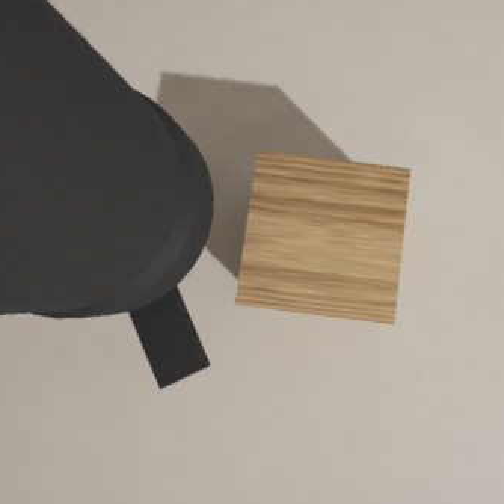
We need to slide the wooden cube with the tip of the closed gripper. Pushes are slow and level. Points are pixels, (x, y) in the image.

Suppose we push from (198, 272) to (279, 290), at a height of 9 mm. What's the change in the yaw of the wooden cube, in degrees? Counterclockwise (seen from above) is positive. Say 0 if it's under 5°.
23

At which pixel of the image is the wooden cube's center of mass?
(325, 244)

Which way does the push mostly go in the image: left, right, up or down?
right
